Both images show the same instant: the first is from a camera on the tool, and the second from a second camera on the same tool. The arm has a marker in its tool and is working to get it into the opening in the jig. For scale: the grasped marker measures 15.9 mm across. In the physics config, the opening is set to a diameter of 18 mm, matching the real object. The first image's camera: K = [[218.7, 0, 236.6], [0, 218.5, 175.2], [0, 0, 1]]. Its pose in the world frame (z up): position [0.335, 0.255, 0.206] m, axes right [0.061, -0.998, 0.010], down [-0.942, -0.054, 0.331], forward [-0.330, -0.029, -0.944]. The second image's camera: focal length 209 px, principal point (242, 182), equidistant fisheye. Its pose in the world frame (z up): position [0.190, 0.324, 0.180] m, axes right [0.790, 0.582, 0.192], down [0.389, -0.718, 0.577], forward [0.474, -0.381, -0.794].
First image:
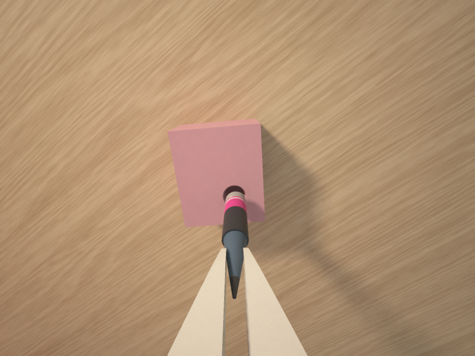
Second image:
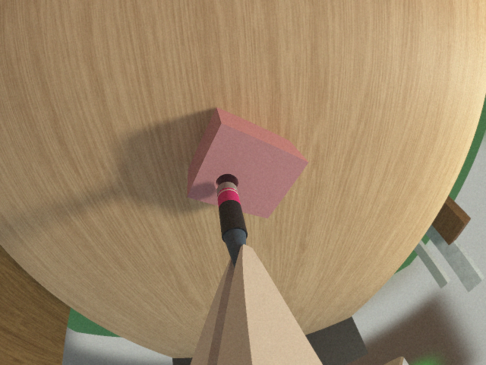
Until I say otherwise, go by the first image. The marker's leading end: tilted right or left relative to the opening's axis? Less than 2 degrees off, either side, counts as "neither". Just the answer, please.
neither

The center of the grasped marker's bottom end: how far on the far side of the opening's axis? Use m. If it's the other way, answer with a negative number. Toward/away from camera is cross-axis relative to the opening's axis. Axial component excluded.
+0.0002

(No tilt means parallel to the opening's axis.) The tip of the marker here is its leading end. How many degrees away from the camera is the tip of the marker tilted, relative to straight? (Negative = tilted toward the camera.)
-2.7°

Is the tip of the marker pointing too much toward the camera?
Yes
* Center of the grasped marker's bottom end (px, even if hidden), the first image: (235, 200)
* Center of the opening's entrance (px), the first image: (234, 196)
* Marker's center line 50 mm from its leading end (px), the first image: (235, 241)
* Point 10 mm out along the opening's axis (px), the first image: (234, 201)
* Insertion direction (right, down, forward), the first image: [-0.01, -0.33, 0.94]
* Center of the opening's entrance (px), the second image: (226, 183)
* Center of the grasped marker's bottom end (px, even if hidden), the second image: (226, 189)
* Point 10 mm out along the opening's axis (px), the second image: (228, 191)
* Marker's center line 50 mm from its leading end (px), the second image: (235, 237)
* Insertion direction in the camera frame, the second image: [-0.19, -0.58, 0.79]
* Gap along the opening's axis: 0.0065 m
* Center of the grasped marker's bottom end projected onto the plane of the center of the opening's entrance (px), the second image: (225, 184)
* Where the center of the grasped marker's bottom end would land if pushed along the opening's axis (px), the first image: (235, 196)
